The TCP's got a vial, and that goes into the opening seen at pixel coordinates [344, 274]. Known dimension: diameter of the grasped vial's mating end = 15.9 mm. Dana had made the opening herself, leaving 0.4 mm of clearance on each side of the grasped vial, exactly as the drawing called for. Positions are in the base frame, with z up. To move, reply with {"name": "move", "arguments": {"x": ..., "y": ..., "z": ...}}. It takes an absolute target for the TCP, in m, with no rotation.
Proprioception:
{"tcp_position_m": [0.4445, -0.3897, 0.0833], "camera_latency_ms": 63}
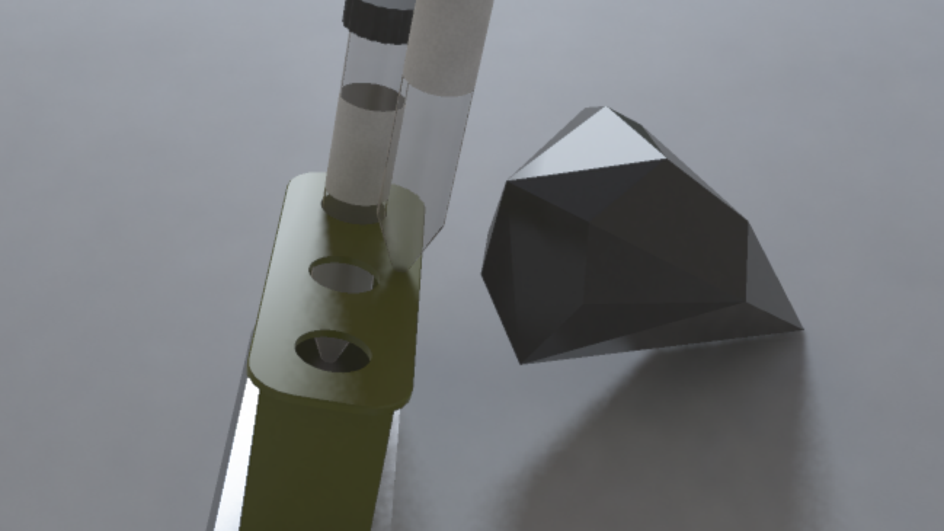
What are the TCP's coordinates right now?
[0.4445, -0.3897, 0.0833]
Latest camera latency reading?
63 ms
